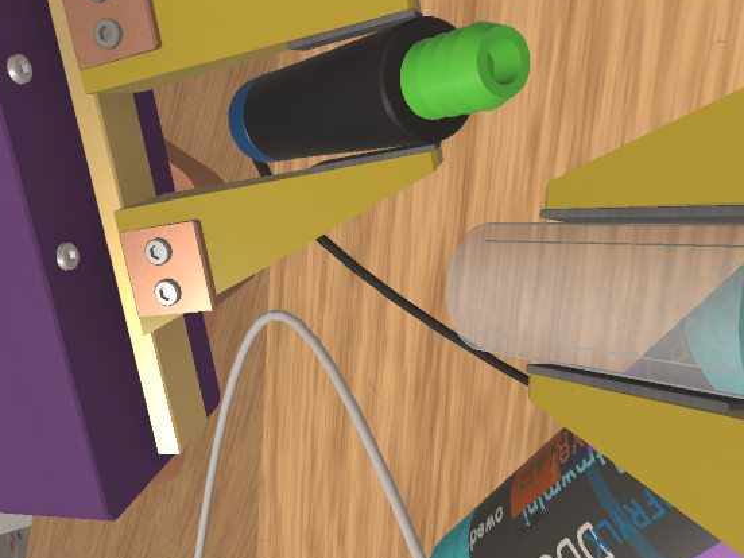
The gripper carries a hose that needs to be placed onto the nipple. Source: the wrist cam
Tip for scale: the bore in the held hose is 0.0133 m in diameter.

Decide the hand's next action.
Swing the hose's tail end 9 degrees nearer to the camera, pivoting on its leading end. Shift the hose 3.17 cm toward the top of the picture and 0.47 cm further from the camera. Then slide it straight on.
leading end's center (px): [487, 286]
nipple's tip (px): [504, 61]
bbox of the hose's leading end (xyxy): [444, 223, 526, 350]
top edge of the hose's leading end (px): [486, 222]
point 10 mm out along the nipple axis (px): [566, 46]
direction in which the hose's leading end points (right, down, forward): [-0.52, -0.05, 0.85]
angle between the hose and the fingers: 0 degrees
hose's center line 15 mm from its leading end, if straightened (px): [582, 301]
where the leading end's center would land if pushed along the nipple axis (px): [479, 285]
